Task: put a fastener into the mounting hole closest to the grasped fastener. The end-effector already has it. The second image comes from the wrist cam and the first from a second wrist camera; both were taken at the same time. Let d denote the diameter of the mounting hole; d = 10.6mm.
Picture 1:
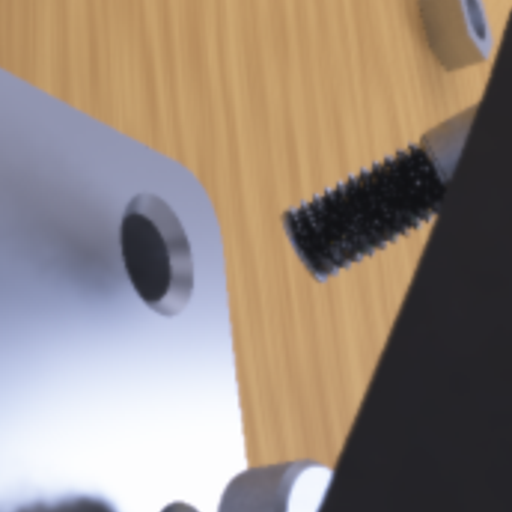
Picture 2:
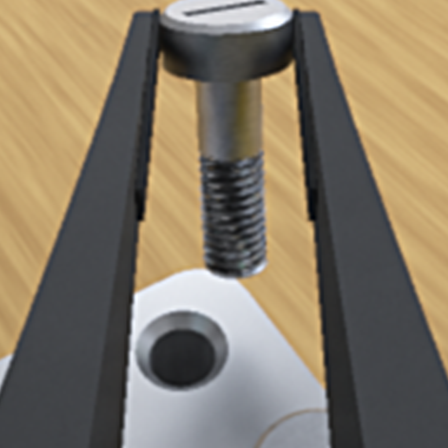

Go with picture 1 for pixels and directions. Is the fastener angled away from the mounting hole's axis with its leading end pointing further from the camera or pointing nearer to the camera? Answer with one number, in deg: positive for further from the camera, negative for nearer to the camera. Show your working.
If it were straight, the fastener would be seen about 64° from end-on
It's seen about 79° from end-on
Its back end leans 79 - 64 = 15° further from the camera, so its leading end points nearer to the camera
=> -15

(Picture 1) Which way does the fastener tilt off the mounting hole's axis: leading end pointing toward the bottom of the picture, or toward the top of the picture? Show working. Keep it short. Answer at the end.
Leading end at (301, 248)
20 mm back along its center line: (449, 166)
If it were straight, that would be at (457, 207)
The difference has a component of 42.4 px toward the top of the picture
At about 8.77 px/mm, that's 42.4 / 8.77 = 4.8 mm
Its back end leans asin(4.8 / 20) = 14° that way, so its leading end points toward the bottom of the picture
=> down

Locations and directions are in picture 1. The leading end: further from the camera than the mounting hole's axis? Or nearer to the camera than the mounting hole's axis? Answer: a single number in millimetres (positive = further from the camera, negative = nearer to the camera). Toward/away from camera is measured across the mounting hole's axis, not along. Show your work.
Picture 1: leading end at (301, 248), mounting hole at (158, 254)
Picture 2: leading end at (235, 263), mounting hole at (181, 349)
Let g be the gap along the axis, d the offset away from picture 1's camera, and s the offset downward in picture 1
s ≈ 3.4 mm
In picture 1 it looks 16.5 mm out along the axis: 0.84 g + 0.54 d - 0.01 s = 16.5
In picture 2 it looks 8.7 mm across the axis (right is positive): 0.67 d + 0.74 s = 8.7
Solving: g = 13.7 mm, d = 9.2 mm
=> 9.2

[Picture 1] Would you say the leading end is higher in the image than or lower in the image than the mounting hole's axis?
lower
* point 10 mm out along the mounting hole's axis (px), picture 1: (230, 235)
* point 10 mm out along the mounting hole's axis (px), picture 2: (180, 307)
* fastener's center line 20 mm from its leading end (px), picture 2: (230, 141)
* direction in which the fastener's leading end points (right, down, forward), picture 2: [0.04, 0.97, 0.24]
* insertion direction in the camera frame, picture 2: [0.00, 0.83, 0.56]
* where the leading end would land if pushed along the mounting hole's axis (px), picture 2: (234, 321)
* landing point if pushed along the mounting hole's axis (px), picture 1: (204, 272)

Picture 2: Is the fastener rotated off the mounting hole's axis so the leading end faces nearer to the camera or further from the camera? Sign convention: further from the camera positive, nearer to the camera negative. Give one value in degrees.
-20

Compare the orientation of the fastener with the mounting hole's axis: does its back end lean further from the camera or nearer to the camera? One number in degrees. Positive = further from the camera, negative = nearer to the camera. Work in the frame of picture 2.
20
